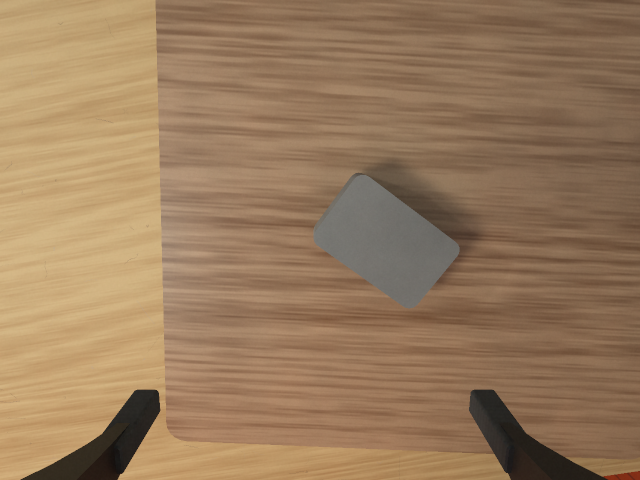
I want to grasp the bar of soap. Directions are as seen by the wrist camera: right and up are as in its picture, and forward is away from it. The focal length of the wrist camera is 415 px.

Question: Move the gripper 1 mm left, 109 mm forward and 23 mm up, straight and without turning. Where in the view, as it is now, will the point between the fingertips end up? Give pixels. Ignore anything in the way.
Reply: [315, 294]

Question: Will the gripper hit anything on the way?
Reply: No.

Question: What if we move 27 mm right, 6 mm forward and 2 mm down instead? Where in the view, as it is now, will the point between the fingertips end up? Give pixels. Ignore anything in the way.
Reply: [389, 400]

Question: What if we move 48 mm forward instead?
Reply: [316, 360]

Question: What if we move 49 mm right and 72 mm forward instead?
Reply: [409, 347]

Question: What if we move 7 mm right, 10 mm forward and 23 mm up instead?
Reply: [334, 329]
